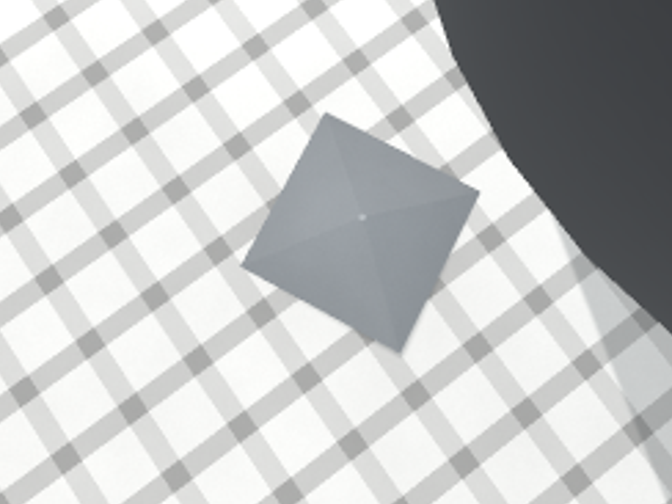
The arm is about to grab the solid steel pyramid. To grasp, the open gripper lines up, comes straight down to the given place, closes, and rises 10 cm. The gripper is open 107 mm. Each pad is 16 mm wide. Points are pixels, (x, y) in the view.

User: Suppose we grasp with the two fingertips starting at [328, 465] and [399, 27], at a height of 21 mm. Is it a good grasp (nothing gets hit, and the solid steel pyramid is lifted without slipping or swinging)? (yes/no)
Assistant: no
